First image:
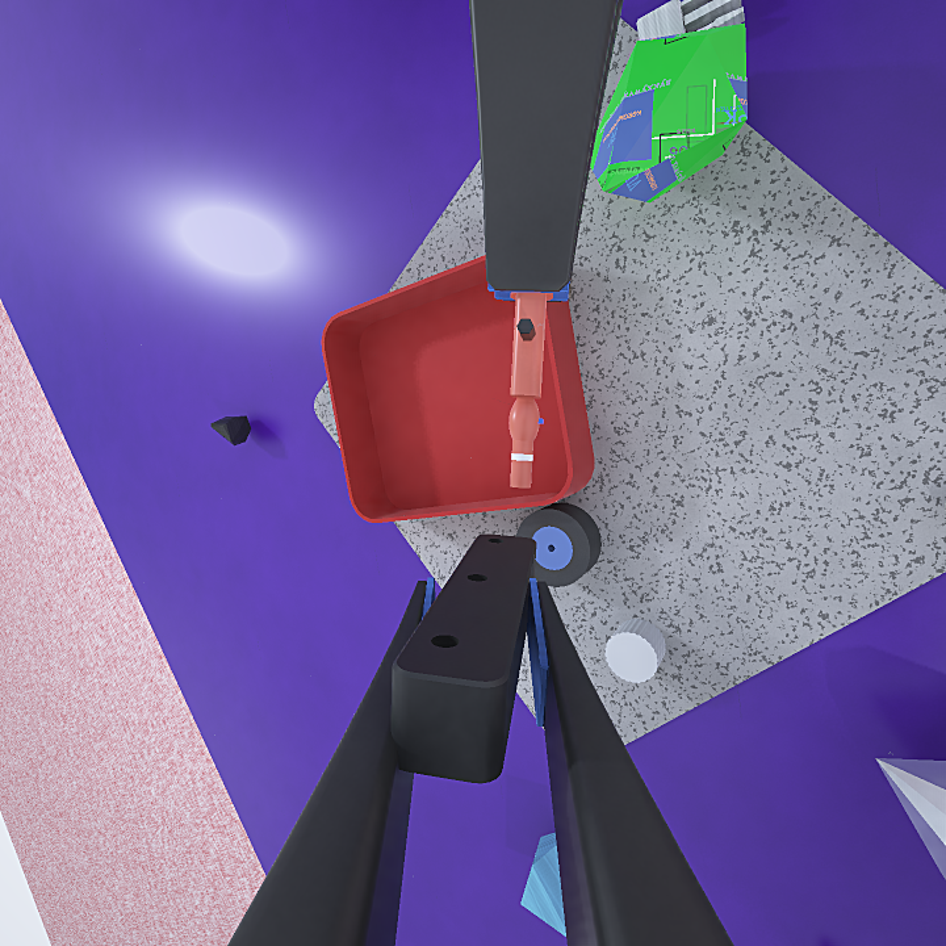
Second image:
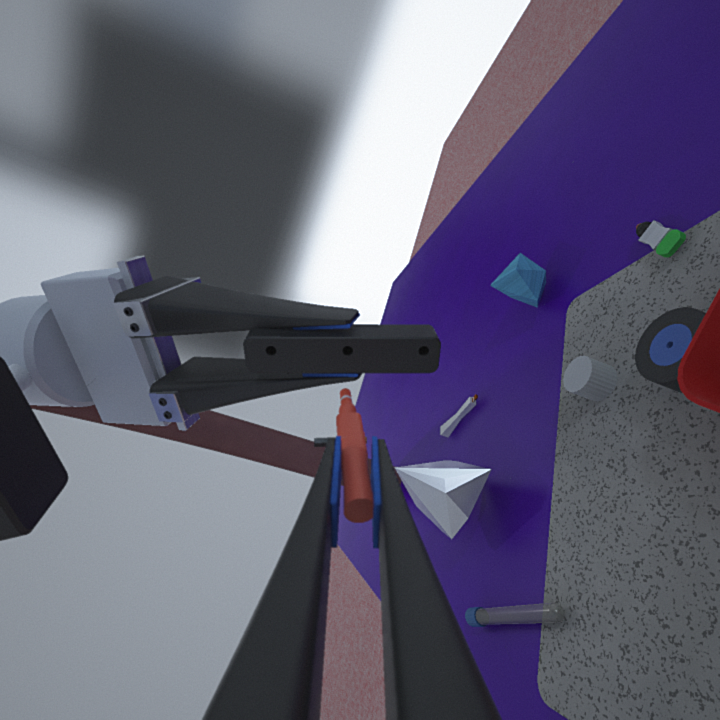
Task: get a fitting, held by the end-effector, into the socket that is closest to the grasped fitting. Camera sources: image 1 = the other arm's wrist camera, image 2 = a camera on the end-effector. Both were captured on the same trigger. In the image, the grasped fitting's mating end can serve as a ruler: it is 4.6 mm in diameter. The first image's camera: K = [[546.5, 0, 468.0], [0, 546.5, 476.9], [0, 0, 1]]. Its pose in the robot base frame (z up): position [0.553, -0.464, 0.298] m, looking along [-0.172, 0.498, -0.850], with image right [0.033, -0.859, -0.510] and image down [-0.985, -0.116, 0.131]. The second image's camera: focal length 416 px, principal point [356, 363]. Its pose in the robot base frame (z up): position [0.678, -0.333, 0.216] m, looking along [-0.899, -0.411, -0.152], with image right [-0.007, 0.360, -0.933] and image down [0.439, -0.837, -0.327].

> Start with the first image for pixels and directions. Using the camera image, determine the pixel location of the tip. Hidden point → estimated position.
[520, 487]
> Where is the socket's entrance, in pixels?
[477, 577]
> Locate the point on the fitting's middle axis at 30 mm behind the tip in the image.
[528, 348]
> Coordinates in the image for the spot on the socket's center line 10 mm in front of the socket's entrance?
[479, 535]
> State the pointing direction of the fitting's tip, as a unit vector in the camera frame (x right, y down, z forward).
[-0.05, 1.00, 0.08]
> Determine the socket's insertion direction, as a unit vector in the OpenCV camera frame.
[-0.05, 0.99, 0.15]
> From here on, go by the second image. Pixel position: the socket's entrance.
[347, 350]
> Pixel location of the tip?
[345, 392]
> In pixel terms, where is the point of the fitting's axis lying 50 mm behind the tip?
[355, 476]
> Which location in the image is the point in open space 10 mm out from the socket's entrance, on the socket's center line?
[347, 360]
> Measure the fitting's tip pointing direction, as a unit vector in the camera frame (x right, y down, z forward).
[-0.09, -0.44, 0.89]
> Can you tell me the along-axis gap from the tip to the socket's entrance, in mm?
22.0 mm
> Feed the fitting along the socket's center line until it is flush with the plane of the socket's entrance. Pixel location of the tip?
[345, 368]
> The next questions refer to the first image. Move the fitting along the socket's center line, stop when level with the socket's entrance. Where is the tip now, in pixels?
[514, 583]
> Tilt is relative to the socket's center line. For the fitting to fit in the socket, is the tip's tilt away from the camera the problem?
No
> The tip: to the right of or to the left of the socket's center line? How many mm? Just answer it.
right, 8.5 mm
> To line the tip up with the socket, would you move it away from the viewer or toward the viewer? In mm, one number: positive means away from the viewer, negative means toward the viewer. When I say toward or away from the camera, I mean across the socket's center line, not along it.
1.9
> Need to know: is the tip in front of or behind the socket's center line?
in front
